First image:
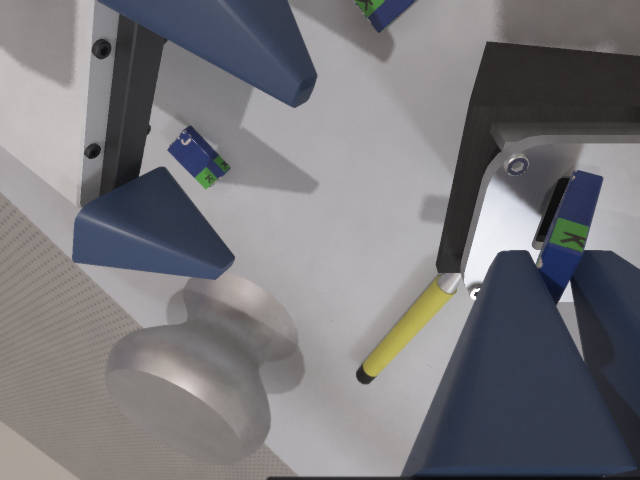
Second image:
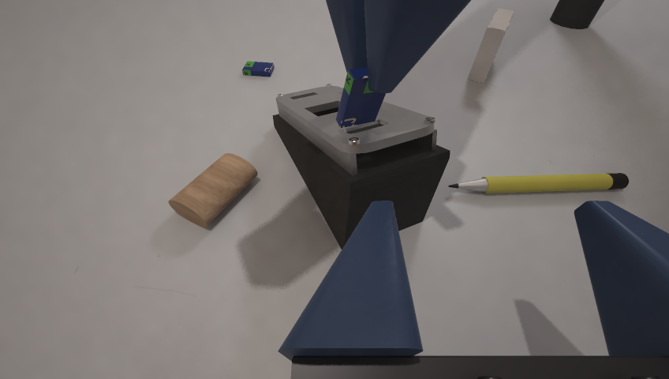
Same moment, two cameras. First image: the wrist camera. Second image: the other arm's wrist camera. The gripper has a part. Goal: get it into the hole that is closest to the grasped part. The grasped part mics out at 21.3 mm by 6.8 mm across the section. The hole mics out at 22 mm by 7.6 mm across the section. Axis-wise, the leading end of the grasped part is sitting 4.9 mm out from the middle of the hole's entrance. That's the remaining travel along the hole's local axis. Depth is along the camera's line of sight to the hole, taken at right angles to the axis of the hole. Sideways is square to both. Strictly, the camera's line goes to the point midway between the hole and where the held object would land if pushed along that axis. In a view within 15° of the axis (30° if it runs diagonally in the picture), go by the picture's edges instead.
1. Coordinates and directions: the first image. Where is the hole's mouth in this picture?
(562, 215)
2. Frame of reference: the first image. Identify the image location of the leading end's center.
(574, 205)
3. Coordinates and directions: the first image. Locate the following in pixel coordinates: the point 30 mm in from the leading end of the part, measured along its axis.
(549, 280)
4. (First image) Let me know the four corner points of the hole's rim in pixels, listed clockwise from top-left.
(561, 181), (590, 181), (562, 245), (536, 245)
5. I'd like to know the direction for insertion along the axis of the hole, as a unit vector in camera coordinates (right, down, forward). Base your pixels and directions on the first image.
[0.00, -0.63, 0.78]
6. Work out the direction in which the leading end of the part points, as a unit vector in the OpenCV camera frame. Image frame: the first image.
[0.52, -0.58, 0.62]
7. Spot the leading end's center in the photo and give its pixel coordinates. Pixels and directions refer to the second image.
(355, 120)
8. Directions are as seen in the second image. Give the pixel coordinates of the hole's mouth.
(365, 126)
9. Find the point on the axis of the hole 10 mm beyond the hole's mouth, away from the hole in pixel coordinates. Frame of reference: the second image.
(364, 108)
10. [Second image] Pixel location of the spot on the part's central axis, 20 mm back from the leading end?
(365, 91)
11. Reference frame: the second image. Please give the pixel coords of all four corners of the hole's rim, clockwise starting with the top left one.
(345, 129), (379, 120), (386, 123), (351, 132)
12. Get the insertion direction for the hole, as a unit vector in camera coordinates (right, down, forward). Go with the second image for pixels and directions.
[0.11, 0.86, 0.49]
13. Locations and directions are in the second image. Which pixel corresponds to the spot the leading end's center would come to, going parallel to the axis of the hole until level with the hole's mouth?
(356, 129)
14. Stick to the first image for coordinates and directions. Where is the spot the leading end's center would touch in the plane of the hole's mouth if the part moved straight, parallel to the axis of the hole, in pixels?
(566, 195)
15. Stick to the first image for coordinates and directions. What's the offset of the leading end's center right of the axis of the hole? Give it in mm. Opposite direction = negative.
3.7
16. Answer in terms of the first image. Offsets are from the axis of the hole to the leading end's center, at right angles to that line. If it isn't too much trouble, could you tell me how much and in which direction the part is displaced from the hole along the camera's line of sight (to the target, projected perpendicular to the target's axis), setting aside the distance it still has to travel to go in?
5.8 mm toward the camera
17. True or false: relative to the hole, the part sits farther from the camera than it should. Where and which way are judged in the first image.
False
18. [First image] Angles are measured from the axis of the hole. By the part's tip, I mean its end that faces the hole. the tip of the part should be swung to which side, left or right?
left
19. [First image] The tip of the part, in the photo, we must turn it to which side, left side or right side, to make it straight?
left
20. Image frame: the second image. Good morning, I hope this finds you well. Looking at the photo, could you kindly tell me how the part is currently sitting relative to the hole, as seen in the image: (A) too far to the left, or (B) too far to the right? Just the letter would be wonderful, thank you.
A
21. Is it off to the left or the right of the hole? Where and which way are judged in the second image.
left
